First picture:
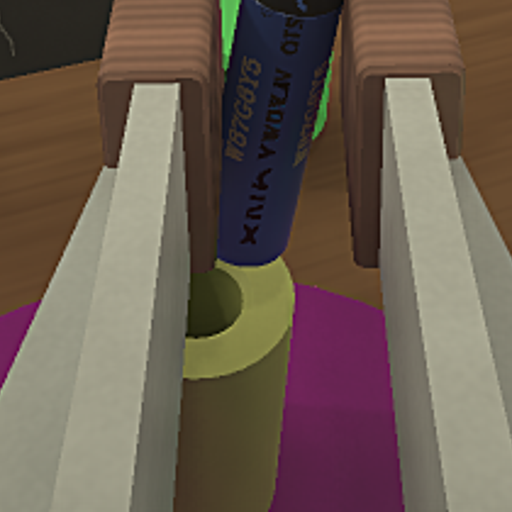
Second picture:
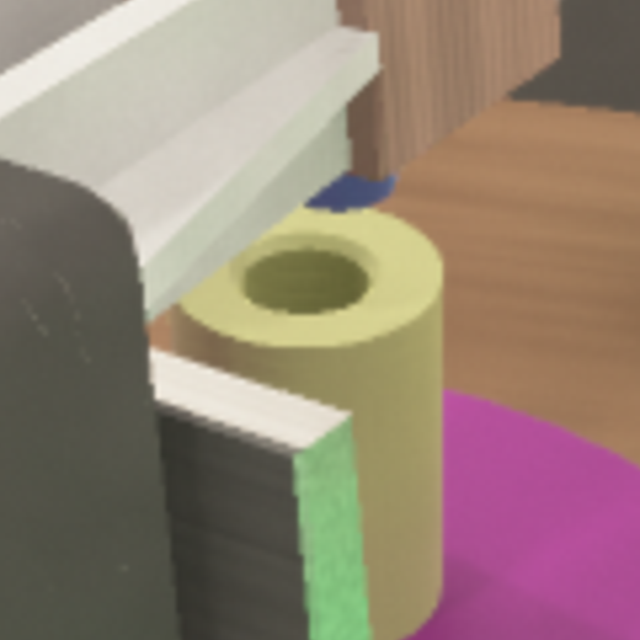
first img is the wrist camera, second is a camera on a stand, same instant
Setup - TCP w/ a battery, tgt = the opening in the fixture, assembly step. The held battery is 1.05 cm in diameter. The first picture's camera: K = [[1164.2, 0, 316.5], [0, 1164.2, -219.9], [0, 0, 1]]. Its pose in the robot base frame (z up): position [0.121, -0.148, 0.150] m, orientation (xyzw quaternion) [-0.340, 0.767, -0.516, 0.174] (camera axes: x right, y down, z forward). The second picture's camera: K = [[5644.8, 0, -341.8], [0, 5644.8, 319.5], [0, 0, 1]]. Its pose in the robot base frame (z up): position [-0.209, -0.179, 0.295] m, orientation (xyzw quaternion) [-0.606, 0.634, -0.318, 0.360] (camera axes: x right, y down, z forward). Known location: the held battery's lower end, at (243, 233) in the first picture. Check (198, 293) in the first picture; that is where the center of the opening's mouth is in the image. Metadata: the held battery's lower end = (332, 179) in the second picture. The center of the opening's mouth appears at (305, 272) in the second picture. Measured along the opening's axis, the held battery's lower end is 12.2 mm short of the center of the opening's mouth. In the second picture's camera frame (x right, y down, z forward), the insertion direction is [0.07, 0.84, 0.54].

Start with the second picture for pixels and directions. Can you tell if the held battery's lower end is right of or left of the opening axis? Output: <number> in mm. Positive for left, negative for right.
-2.3
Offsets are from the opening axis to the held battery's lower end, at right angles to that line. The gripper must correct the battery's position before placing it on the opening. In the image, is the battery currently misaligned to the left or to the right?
To the right
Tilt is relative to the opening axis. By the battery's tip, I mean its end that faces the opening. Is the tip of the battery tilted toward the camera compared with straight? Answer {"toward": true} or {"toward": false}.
{"toward": false}
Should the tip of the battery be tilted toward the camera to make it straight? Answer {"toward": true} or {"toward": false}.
{"toward": true}
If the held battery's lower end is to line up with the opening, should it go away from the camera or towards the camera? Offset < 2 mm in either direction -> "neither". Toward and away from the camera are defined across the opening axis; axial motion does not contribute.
away
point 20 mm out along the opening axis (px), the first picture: (205, 164)
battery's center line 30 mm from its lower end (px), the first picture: (287, 18)
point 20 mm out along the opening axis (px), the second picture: (303, 69)
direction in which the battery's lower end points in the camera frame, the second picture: [0.00, 0.80, 0.59]
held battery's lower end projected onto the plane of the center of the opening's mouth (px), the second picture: (333, 302)
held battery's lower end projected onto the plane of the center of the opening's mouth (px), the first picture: (237, 310)
